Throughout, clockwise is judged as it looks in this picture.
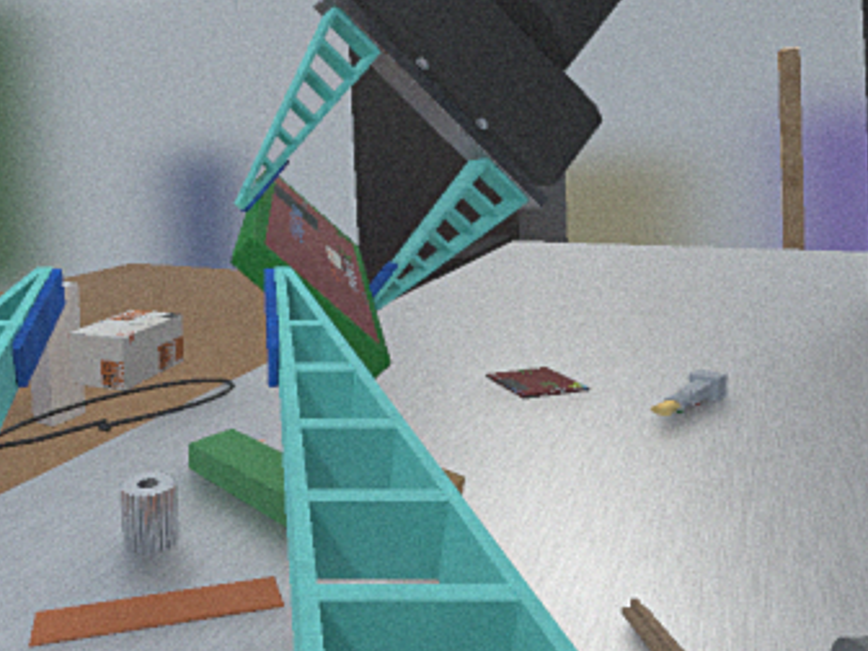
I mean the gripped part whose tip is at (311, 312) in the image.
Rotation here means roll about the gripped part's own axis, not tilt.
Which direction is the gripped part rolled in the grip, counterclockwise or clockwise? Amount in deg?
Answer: 2° counterclockwise
